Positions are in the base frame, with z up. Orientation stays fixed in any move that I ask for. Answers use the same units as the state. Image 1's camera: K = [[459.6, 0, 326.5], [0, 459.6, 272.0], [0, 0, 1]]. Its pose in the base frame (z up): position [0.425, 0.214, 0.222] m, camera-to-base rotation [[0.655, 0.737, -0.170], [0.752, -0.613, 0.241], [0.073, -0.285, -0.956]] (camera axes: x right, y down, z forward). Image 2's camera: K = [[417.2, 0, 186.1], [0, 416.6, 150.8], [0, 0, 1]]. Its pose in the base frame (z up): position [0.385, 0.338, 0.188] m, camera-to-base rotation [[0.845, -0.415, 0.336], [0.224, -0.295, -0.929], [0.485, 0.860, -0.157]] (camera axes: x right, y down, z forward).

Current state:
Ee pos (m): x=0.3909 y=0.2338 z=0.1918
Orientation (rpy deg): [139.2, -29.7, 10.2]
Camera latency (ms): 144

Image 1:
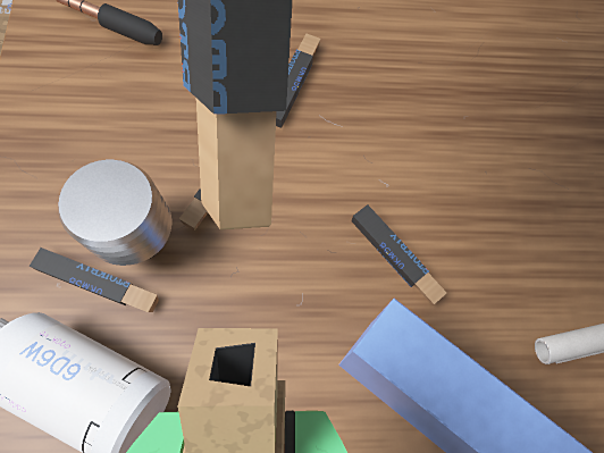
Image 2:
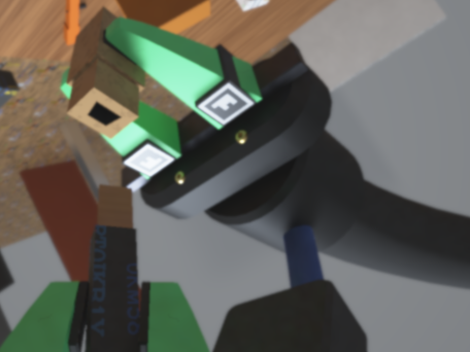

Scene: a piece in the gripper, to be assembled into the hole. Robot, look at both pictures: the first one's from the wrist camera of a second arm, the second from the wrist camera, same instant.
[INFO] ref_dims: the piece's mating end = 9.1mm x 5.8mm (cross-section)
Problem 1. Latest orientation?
[139.2, -29.7, 10.2]
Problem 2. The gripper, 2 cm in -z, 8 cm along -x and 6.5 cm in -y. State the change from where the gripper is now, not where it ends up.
x=-0.0800 y=-0.0650 z=-0.0200
